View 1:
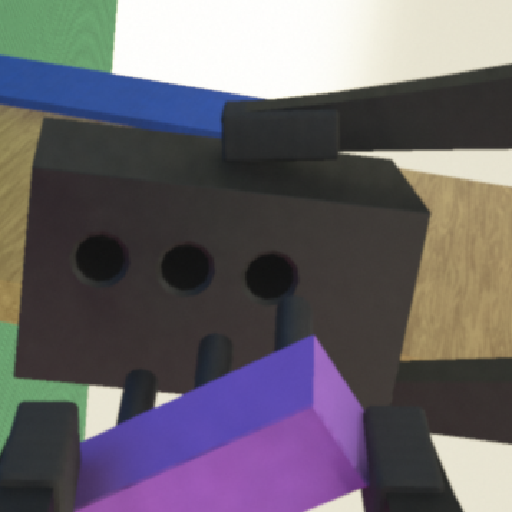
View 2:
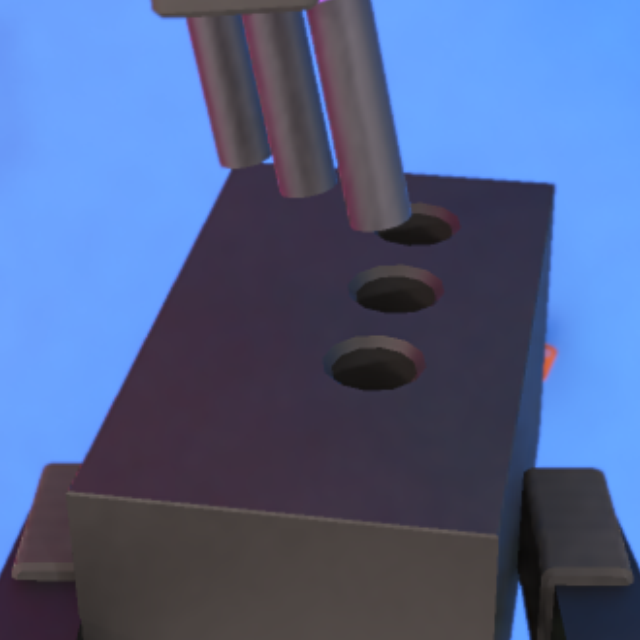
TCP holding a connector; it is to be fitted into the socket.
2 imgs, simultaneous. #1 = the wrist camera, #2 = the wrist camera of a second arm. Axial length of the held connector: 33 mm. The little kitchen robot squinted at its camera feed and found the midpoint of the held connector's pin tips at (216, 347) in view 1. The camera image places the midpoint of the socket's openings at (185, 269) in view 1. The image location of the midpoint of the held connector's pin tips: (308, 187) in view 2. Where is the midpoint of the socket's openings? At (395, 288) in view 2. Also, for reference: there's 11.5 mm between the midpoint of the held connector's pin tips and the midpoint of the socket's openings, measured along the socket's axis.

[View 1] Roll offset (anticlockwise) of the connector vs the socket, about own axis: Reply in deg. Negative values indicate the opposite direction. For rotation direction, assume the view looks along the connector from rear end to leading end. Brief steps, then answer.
Across its leading end, its midline runs from (128, 389) to (308, 304)
Matched to the socket, that would run from (111, 332) to (320, 363)
So it's rolled about 39° anticlockwise
So: 39
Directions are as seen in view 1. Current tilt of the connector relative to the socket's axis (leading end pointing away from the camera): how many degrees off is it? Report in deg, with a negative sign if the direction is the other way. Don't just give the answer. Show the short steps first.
Leading end at (216, 347)
30 mm back along its center line: (200, 491)
If it were straight, that would be at (233, 450)
The difference has a component of 39.1 px further from the camera
At about 7.7 px/mm, that's 39.1 / 7.7 = 5.1 mm
Its rear end leans asin(5.1 / 30) = 10° that way, so its leading end points nearer to the camera
So: -10
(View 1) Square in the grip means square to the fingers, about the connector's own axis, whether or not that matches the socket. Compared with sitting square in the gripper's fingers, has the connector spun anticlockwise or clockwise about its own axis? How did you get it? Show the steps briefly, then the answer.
Across its leading end, its midline runs from (128, 389) to (308, 304)
Square in the fingers, that would run from (111, 343) to (321, 352)
So it's rolled about 32° anticlockwise
So: Anticlockwise
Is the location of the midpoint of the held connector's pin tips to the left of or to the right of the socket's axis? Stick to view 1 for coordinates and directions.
Right
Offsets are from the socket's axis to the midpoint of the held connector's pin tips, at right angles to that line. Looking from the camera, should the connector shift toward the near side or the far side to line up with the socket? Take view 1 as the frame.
Near side
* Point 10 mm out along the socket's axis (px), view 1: (188, 294)
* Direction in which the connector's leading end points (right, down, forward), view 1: [0.07, -0.56, 0.82]
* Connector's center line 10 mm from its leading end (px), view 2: (283, 69)
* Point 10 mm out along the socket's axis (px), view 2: (397, 184)
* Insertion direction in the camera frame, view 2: [0.01, 0.85, 0.53]
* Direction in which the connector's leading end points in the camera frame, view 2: [0.19, 0.90, 0.40]
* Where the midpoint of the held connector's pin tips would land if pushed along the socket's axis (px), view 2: (310, 308)
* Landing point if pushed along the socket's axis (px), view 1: (210, 316)
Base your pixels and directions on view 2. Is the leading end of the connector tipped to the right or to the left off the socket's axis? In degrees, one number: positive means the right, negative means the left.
11
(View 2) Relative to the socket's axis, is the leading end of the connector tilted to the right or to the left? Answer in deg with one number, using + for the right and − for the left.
11
